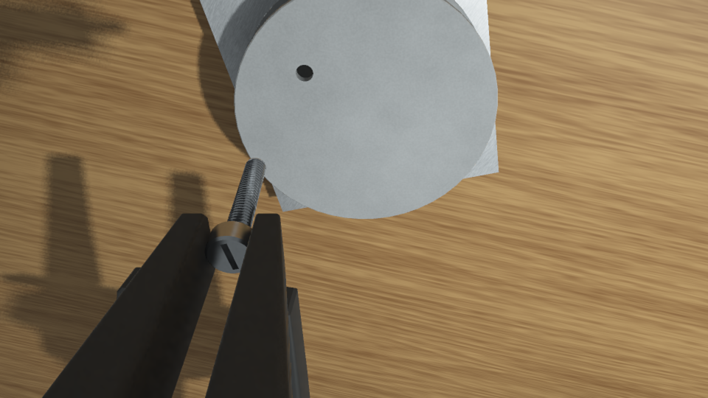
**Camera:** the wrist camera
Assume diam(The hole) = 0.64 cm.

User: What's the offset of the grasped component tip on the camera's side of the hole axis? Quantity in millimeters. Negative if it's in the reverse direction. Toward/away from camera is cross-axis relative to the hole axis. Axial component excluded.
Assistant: 5.6

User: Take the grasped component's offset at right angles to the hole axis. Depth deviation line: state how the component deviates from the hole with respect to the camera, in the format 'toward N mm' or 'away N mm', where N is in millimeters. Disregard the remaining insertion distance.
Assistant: toward 5.6 mm
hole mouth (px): [304, 73]
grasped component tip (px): [256, 166]
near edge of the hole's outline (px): [306, 65]
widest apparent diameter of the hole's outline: 18 px
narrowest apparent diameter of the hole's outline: 16 px
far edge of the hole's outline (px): [302, 81]
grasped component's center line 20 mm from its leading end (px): [240, 218]
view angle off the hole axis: 23°
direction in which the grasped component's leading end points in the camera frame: [0.00, -0.59, 0.81]
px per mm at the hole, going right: 2.8
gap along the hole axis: 74.3 mm
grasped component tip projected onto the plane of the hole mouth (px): [288, 53]
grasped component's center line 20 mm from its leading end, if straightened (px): [240, 218]
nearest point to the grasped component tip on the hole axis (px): [280, 191]
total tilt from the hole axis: 0°
